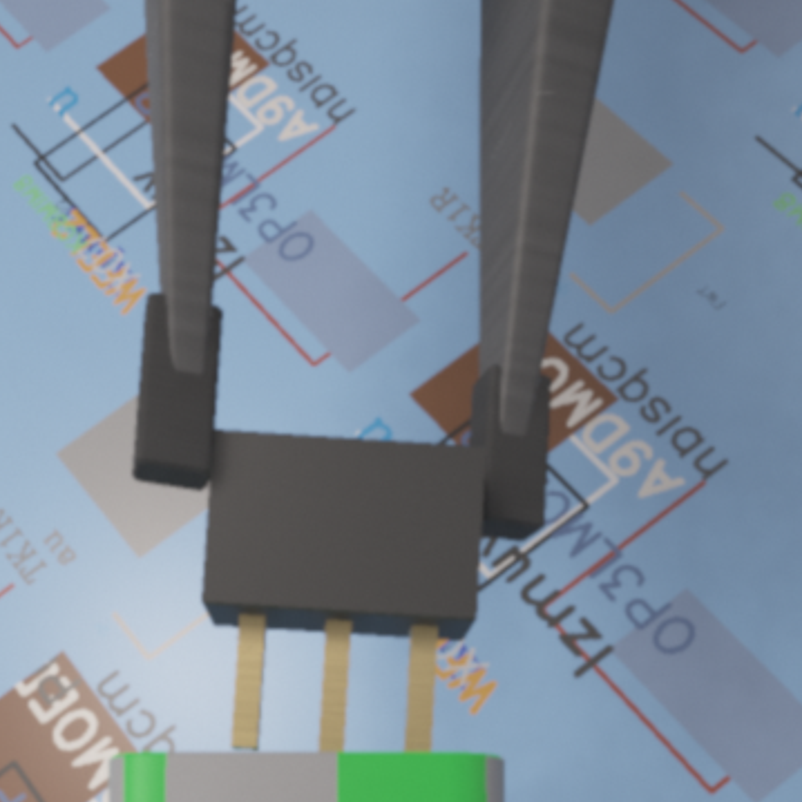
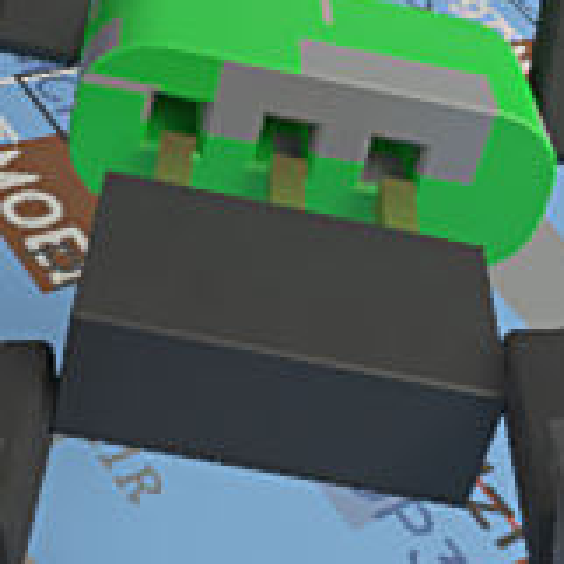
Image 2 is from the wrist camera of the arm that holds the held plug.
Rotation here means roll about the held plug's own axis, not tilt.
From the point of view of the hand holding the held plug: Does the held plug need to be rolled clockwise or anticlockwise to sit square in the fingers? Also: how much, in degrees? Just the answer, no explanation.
anticlockwise, 14.9 degrees
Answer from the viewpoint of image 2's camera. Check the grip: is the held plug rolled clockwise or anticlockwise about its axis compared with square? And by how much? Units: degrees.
clockwise, 14.9 degrees
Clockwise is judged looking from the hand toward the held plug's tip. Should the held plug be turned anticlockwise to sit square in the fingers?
yes
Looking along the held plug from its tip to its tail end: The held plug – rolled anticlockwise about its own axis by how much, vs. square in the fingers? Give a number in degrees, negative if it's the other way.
14.9
